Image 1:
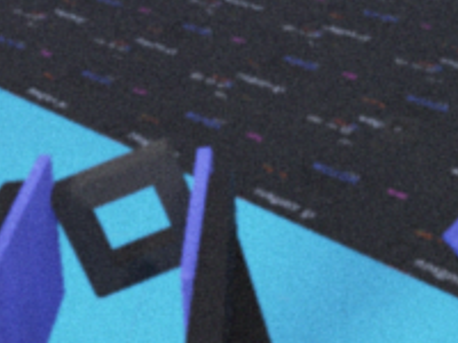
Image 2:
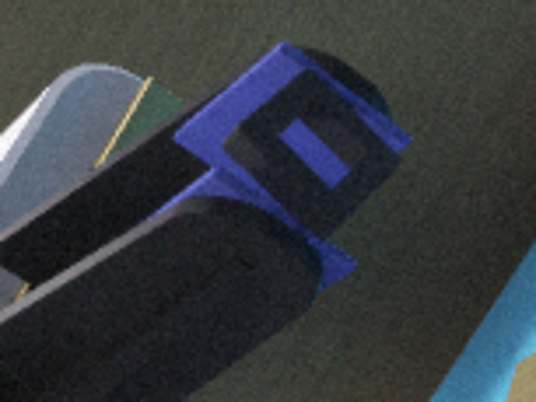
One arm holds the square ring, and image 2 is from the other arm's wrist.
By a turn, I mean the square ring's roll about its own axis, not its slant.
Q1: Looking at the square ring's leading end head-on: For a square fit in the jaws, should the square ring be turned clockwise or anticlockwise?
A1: anticlockwise
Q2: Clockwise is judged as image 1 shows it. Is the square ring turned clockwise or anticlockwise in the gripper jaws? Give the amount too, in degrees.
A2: anticlockwise, 17°
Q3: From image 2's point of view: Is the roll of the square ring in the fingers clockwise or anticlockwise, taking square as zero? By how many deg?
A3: clockwise, 17°
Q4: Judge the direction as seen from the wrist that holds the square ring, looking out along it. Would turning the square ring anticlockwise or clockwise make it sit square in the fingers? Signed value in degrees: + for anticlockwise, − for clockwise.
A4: -17
